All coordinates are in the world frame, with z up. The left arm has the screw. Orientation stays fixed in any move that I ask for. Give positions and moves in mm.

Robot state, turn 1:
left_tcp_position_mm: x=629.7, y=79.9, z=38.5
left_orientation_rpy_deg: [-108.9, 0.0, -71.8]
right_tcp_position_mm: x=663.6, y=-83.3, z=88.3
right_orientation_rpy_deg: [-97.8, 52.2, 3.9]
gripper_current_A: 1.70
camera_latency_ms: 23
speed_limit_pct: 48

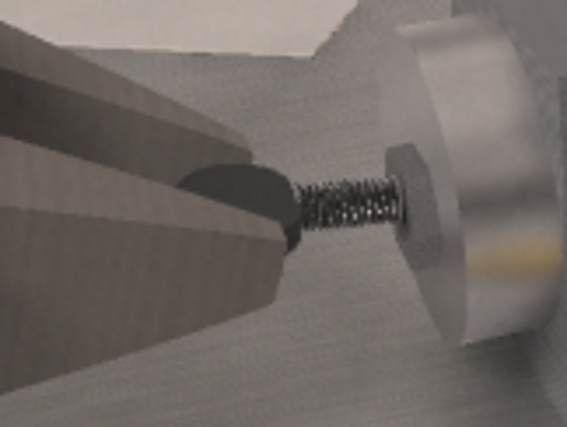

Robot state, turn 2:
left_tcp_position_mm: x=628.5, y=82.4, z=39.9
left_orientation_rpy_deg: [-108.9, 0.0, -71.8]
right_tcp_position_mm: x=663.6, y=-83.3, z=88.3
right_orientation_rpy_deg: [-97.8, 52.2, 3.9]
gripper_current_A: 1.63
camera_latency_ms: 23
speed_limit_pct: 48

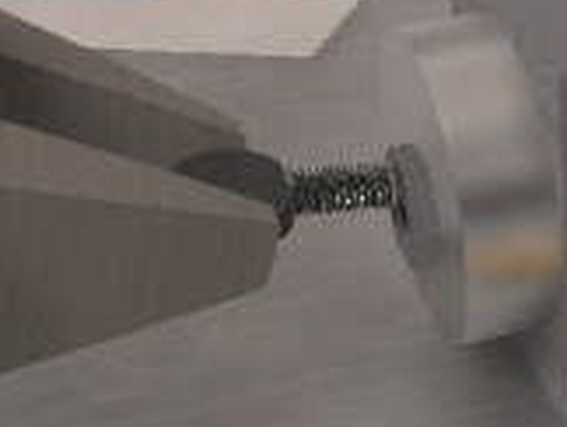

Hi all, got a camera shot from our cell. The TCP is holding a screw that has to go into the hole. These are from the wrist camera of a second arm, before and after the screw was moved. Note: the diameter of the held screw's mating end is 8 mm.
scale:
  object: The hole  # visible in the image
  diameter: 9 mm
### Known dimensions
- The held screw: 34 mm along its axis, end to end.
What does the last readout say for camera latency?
23 ms
